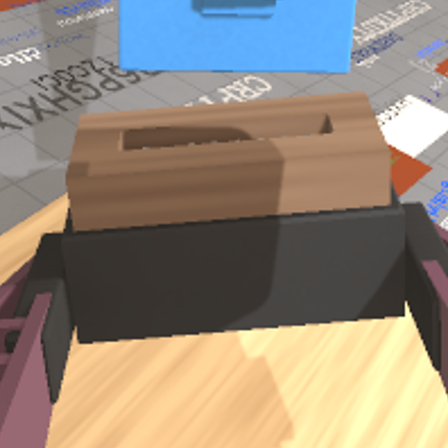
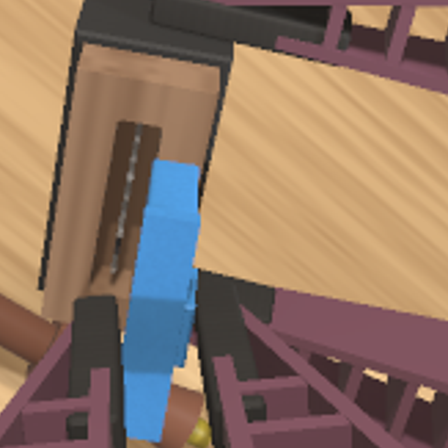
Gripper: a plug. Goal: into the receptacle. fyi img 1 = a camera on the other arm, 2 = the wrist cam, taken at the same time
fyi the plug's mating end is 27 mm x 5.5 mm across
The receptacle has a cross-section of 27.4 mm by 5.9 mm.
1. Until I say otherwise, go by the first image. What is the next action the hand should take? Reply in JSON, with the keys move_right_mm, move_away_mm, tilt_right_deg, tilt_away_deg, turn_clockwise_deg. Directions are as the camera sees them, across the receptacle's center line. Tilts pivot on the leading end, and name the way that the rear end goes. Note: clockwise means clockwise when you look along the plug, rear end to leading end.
{"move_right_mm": -1.7, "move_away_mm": 5.2, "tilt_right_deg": -6, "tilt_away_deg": 0, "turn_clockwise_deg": 1}
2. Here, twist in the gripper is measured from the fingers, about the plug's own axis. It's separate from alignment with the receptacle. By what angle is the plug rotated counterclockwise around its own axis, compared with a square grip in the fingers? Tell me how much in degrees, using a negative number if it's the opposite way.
-13
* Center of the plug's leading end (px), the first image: (233, 64)
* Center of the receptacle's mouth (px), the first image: (225, 131)
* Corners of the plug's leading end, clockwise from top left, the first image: (120, 54), (341, 57), (349, 74), (118, 71)
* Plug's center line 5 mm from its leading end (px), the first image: (235, 24)
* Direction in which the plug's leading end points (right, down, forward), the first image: [-0.04, 0.92, 0.40]
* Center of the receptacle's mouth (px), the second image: (123, 213)
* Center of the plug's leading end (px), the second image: (159, 260)
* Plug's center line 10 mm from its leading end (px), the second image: (155, 303)
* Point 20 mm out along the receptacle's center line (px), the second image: (108, 306)
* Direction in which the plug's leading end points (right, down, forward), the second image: [0.05, -0.40, 0.91]
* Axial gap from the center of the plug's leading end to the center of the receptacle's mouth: 11 mm
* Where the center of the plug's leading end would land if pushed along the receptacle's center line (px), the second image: (164, 210)
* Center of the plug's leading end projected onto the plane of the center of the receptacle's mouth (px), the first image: (240, 149)
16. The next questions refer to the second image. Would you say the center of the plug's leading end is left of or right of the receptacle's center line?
Right
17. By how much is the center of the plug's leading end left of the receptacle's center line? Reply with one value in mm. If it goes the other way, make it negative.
-5
